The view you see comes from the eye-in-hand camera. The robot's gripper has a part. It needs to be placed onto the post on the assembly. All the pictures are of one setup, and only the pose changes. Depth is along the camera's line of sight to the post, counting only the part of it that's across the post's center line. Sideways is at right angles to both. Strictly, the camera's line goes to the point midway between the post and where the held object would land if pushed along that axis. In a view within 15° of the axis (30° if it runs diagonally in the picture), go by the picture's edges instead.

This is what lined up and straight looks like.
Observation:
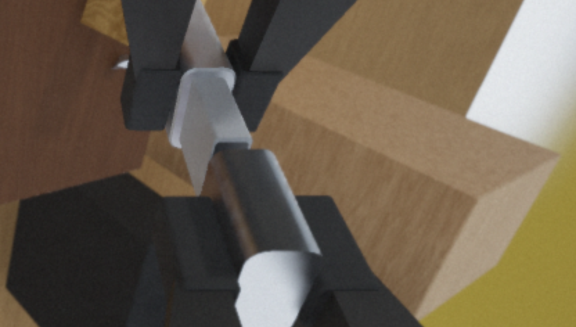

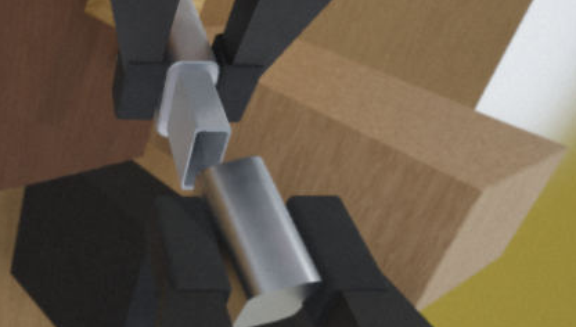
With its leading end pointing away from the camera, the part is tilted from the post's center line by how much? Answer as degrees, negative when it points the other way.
-18
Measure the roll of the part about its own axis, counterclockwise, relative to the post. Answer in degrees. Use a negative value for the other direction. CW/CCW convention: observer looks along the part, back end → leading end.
+9
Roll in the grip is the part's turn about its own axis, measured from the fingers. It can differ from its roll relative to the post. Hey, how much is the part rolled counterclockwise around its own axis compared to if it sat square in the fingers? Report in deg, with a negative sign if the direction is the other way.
+8
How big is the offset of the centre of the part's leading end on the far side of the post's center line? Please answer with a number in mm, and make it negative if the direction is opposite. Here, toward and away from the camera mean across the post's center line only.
-5.5
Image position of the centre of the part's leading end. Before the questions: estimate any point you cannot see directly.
(221, 189)
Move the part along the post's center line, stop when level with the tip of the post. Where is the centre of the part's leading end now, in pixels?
(207, 142)

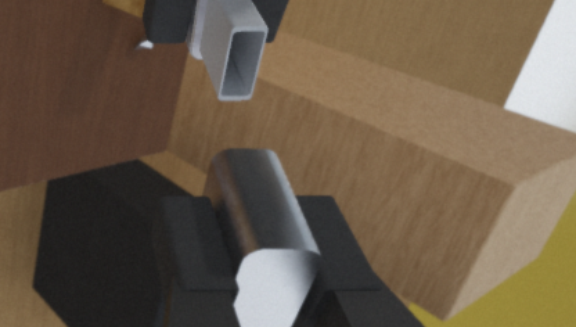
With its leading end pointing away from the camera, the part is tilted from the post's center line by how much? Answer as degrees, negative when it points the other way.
+1
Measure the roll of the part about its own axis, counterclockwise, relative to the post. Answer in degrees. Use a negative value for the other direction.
-2
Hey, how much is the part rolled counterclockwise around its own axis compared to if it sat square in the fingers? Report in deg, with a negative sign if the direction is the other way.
0
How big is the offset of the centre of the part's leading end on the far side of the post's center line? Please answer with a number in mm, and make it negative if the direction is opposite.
+9.9
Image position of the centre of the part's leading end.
(233, 193)
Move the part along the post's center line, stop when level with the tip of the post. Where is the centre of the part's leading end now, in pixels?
(204, 111)

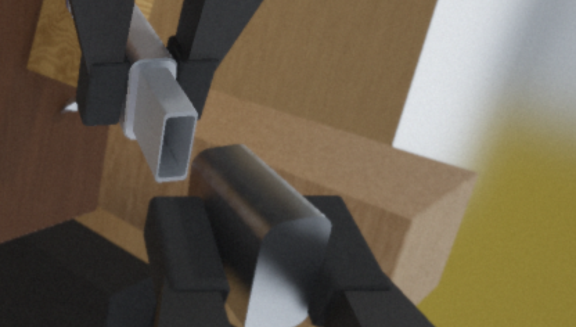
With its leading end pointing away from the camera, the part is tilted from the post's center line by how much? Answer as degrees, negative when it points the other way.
+2
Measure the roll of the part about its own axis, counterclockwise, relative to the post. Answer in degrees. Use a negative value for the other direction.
0
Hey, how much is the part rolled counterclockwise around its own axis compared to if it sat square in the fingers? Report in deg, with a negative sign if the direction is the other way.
+1
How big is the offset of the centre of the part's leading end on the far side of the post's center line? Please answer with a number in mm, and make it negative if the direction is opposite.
-0.1
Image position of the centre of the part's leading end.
(214, 197)
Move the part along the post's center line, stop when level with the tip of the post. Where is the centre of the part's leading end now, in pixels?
(183, 143)

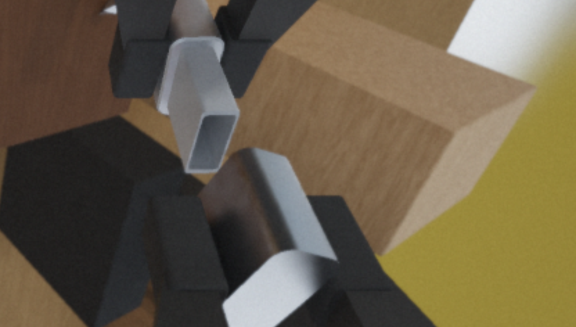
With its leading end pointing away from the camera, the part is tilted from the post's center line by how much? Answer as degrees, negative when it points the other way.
+6
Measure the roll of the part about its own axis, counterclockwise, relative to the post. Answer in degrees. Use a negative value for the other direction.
-21
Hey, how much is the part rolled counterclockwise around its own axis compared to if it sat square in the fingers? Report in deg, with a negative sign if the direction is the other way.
-21
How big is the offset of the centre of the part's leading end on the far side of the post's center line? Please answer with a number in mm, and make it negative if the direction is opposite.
+3.7
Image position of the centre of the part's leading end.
(231, 192)
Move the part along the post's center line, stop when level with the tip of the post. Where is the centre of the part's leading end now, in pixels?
(218, 151)

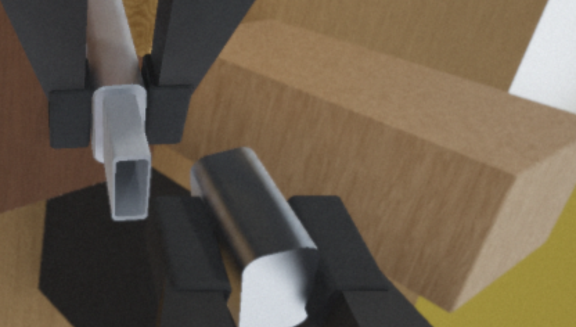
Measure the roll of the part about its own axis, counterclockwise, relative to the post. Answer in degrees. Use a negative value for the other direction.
+6
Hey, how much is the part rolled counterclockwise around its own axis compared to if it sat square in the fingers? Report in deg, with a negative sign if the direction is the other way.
+11
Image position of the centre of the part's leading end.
(221, 193)
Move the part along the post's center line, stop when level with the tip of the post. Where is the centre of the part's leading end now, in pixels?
(215, 176)

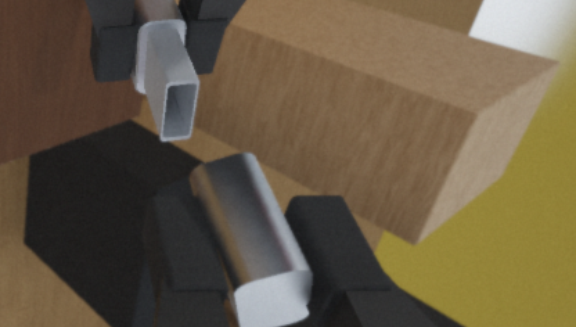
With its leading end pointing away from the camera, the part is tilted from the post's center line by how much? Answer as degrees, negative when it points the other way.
-6
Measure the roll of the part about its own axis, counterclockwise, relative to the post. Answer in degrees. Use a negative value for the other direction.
+15
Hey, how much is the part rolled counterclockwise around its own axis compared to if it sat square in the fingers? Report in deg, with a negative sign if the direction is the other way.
+19
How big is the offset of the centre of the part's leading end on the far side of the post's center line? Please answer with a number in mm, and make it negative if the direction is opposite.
-3.7
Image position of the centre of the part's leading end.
(225, 190)
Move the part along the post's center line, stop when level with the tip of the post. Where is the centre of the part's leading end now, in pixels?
(189, 97)

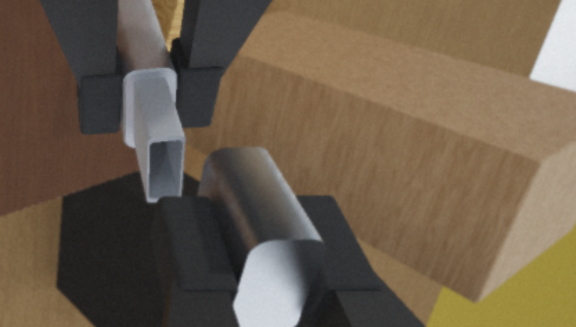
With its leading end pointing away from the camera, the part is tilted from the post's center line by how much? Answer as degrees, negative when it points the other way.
+4
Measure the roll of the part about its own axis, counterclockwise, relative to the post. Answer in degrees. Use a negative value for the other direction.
-6
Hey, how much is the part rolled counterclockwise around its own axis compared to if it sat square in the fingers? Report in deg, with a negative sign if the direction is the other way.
0
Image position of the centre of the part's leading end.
(227, 194)
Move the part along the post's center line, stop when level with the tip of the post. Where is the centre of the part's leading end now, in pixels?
(217, 165)
